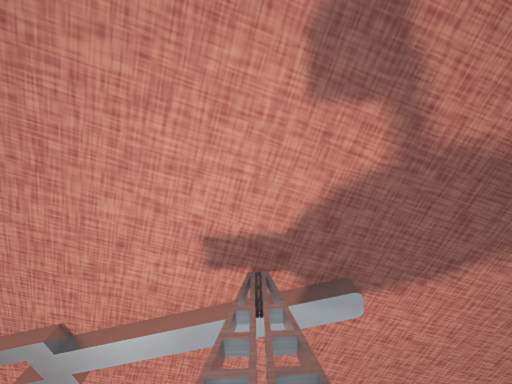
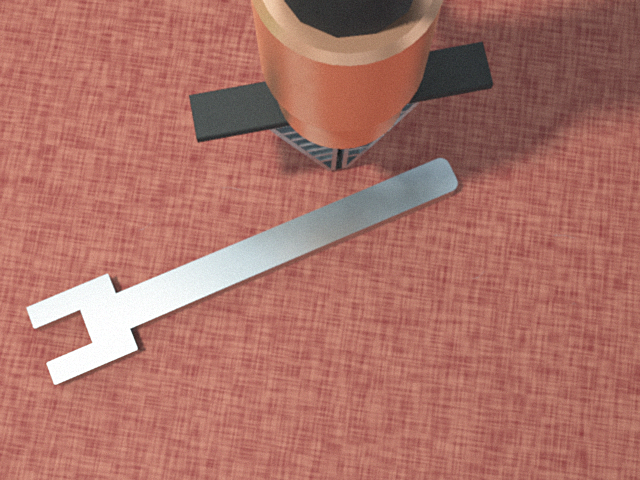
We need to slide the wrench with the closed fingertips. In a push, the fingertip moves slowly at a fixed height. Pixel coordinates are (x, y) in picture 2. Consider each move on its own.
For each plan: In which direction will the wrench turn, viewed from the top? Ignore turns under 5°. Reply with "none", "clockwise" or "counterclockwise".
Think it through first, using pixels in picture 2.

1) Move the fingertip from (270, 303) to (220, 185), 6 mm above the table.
Center of mass: (232, 266)
Looking along the push, its line passes 11 mm right of the center of mass.
Pushing on the right turns it counterclockwise.
Answer: counterclockwise

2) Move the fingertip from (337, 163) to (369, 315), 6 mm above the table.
Center of mass: (232, 266)
Looking along the push, its line passes 67 mm left of the center of mass.
Pushing on the left turns it clockwise.
Answer: clockwise

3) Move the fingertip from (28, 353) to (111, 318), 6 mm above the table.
Center of mass: (232, 266)
The line of the push goes through the center of mass.
That leaves almost no lever to turn it.
Answer: none

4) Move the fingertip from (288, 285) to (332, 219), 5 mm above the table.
Center of mass: (232, 266)
Looking along the push, its line passes 31 mm right of the center of mass.
Pushing on the right turns it counterclockwise.
Answer: counterclockwise

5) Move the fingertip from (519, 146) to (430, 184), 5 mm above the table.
Center of mass: (232, 266)
The line of the push goes through the center of mass.
That leaves almost no lever to turn it.
Answer: none

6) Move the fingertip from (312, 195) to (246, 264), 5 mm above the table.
Center of mass: (232, 266)
Looking along the push, its line passes 4 mm left of the center of mass.
The fingertip meets that side 66° from head-on, so it slides along it, and the force ends up left of the center of mass.
That turns it clockwise.
Answer: clockwise

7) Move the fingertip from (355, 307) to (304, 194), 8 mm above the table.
Center of mass: (232, 266)
Looking along the push, its line passes 51 mm right of the center of mass.
Pushing on the right turns it counterclockwise.
Answer: counterclockwise

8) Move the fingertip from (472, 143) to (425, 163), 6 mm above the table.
Center of mass: (232, 266)
Looking along the push, its line passes 11 mm right of the center of mass.
The fingertip meets that side 45° from head-on, so it slides along it, and the force ends up near the center of mass.
Answer: none
